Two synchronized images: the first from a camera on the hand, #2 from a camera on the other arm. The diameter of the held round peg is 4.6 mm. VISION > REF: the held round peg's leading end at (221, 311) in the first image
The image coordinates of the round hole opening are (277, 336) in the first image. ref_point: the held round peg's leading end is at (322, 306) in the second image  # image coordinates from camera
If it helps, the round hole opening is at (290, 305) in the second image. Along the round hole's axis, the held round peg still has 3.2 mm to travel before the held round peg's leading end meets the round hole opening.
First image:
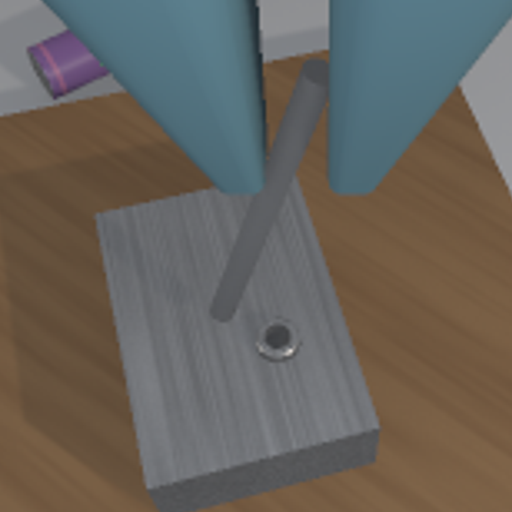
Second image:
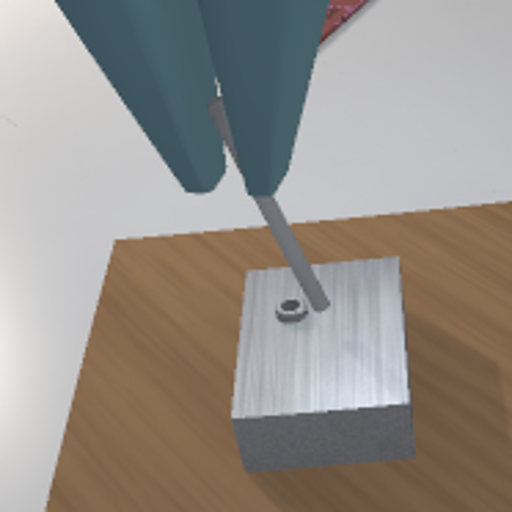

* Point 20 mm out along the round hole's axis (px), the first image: (271, 280)
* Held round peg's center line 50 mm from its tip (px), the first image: (293, 135)
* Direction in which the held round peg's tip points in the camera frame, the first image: [-0.30, 0.47, 0.83]
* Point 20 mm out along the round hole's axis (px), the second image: (278, 242)
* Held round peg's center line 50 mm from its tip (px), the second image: (236, 144)
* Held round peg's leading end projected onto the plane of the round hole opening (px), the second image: (323, 316)
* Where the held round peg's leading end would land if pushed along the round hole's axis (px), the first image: (223, 319)
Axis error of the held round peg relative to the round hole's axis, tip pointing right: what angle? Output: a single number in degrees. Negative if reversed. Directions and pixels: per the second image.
16
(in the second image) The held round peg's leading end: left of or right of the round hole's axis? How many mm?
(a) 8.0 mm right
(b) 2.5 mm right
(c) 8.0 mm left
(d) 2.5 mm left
a
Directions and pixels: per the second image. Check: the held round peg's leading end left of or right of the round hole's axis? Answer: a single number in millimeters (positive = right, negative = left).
8.0
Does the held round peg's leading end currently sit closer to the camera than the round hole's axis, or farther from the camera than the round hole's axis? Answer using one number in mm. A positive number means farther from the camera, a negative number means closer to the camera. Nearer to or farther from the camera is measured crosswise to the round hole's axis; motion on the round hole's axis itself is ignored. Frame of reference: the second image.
-7.3
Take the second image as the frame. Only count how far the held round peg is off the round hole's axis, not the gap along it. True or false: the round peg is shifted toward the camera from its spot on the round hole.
True
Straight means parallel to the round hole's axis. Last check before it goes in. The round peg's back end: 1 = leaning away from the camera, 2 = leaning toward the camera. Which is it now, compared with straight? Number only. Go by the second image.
1
